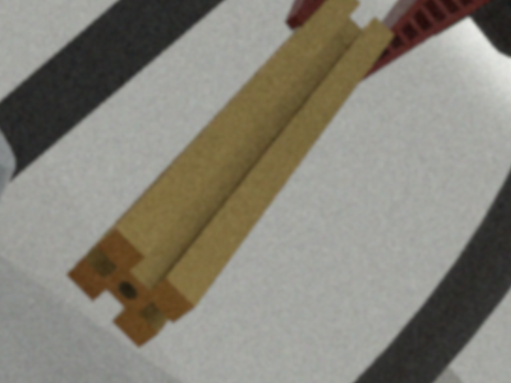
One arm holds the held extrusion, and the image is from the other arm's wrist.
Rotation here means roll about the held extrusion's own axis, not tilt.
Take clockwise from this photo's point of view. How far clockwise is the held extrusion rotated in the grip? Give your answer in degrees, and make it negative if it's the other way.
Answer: -8

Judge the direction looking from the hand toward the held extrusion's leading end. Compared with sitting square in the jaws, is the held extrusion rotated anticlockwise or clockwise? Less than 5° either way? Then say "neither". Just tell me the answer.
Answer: Clockwise

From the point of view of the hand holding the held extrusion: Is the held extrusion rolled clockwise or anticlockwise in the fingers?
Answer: Clockwise
